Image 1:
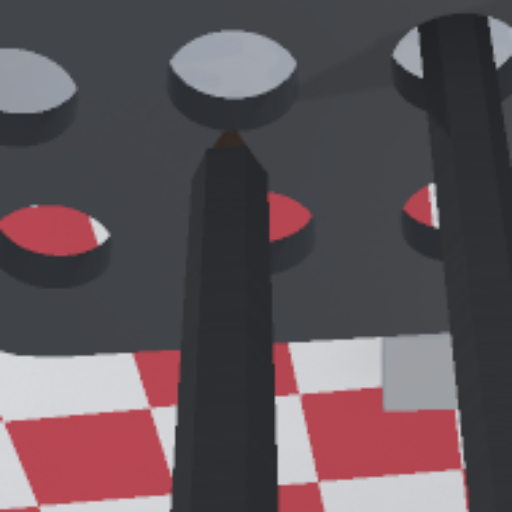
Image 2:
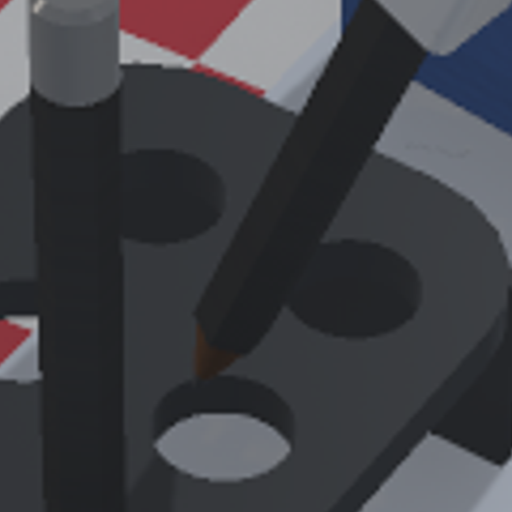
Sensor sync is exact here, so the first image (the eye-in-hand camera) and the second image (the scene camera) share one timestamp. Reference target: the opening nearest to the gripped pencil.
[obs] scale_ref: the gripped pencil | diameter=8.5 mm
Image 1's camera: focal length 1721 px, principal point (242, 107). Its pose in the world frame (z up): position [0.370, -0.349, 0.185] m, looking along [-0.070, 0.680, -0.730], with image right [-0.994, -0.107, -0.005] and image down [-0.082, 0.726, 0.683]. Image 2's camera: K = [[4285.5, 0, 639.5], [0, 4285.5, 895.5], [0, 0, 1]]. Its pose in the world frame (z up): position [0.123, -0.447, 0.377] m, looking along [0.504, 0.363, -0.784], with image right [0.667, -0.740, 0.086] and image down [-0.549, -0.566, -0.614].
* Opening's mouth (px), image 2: (223, 427)
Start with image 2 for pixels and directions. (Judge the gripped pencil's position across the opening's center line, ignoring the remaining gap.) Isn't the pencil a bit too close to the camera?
No
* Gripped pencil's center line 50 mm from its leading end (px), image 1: (227, 345)
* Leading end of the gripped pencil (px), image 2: (196, 385)
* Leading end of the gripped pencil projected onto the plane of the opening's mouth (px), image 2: (196, 408)
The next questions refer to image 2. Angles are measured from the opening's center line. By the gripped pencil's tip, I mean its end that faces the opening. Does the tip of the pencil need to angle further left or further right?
Further right
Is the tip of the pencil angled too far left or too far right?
Too far left
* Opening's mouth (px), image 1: (233, 82)
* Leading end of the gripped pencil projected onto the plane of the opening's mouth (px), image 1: (230, 108)
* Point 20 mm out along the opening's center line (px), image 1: (231, 205)
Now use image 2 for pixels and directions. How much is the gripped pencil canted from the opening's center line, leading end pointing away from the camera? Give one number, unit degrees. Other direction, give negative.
14
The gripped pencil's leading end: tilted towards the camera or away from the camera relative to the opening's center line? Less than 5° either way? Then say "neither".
Away
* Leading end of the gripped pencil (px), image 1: (230, 128)
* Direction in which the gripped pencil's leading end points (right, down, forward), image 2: [-0.36, 0.39, 0.84]
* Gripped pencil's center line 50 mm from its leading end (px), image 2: (333, 136)
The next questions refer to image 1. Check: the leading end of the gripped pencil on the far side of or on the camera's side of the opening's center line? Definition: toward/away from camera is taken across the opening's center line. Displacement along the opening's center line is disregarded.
Far side
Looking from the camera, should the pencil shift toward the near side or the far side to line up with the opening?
Near side
